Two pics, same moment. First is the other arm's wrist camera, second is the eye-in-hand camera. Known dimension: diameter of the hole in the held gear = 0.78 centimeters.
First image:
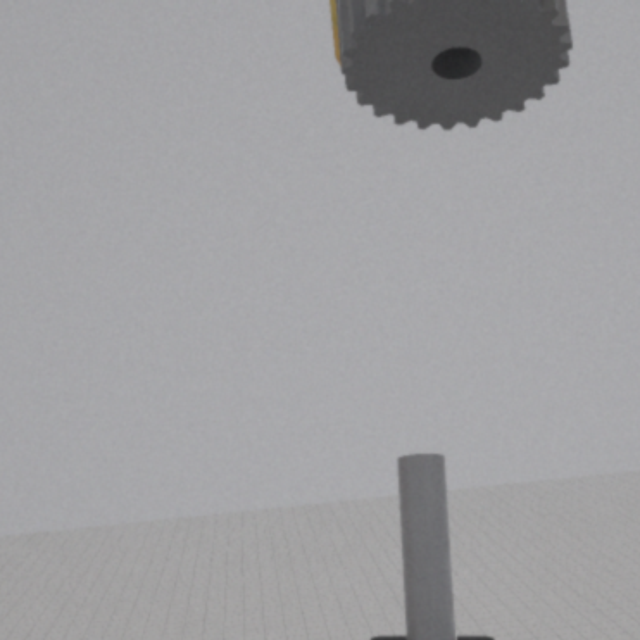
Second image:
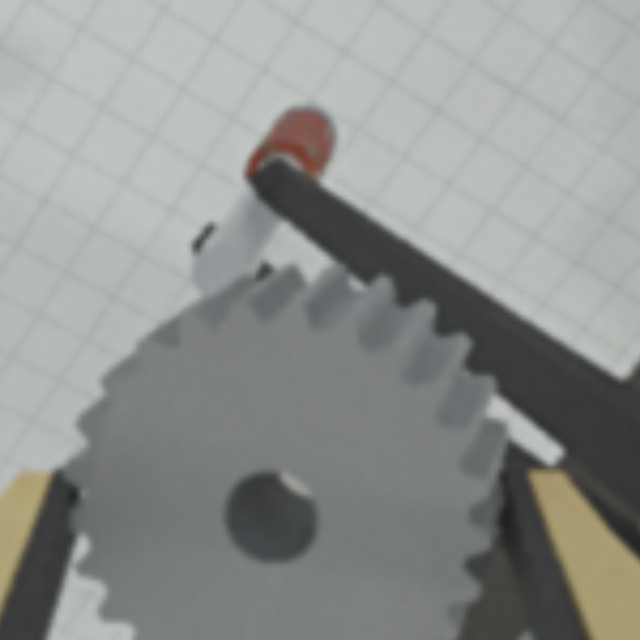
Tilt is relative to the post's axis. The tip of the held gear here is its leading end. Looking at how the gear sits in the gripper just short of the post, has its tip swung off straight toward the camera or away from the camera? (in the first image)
Its tip has swung 7° toward the camera.

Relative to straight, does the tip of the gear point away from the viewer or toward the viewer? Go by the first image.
toward

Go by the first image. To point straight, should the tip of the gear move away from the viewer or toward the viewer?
away

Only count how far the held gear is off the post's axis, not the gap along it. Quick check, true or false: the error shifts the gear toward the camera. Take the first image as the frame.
True

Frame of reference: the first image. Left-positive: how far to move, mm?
9.2 mm

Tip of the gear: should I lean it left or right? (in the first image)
Left.

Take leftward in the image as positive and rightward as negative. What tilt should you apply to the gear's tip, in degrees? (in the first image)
2°
